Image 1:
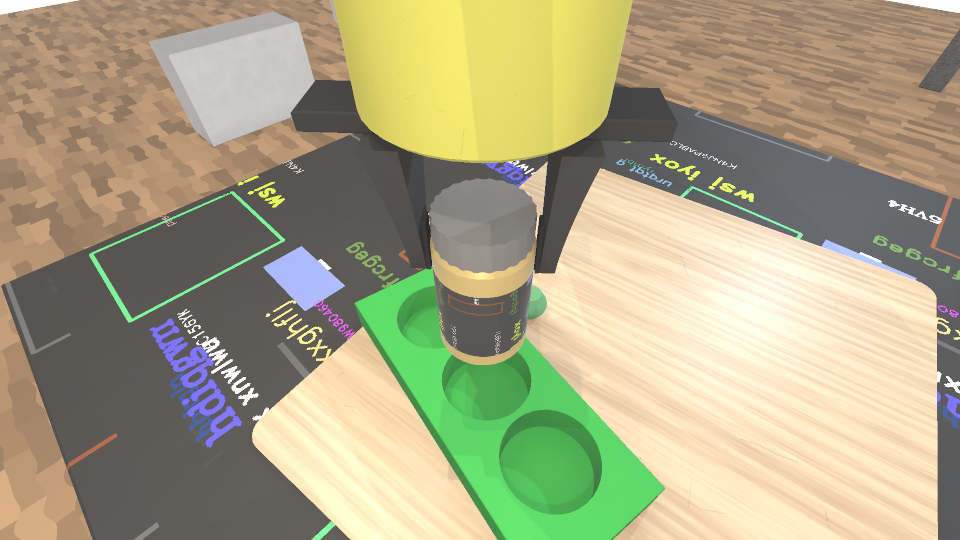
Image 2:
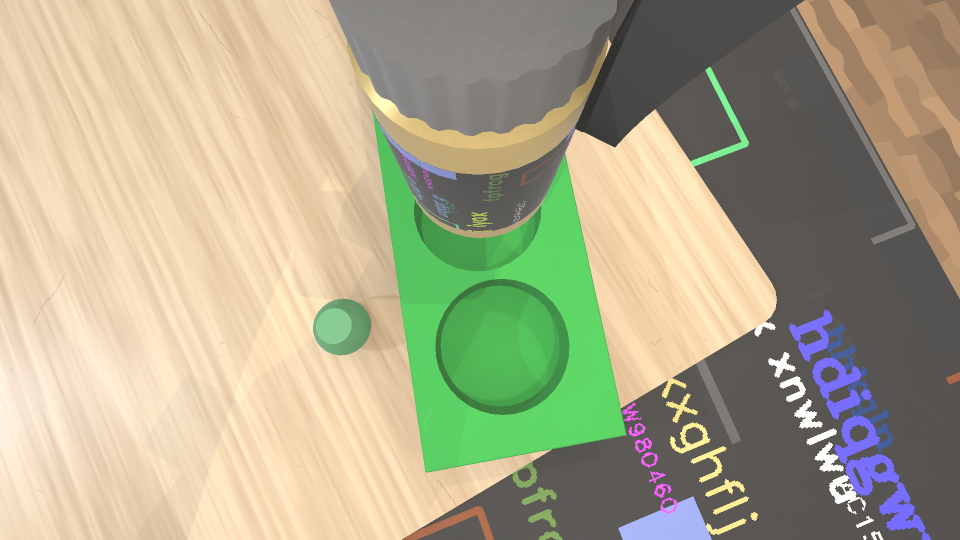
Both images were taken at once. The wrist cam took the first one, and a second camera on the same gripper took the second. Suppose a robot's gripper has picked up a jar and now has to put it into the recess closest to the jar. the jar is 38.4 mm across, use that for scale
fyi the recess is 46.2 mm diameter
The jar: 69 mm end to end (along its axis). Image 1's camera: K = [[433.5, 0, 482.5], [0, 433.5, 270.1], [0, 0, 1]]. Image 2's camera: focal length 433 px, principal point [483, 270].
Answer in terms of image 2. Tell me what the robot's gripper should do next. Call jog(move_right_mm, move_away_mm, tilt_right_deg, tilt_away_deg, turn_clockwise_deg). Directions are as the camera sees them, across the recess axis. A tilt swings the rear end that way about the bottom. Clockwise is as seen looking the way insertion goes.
jog(-1.0, 1.8, 0, 0, 0)
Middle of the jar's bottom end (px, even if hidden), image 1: [483, 330]
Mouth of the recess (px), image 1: [486, 377]
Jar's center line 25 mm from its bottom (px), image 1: [483, 294]
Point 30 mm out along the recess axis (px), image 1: [486, 344]
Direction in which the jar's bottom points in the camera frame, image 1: [0.00, 0.69, 0.72]
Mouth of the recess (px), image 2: [477, 208]
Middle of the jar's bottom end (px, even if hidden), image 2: [479, 170]
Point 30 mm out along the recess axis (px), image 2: [476, 177]
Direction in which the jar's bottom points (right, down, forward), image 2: [0.00, 0.16, 0.99]
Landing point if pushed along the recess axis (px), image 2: [480, 212]
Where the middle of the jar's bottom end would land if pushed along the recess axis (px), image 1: [483, 375]
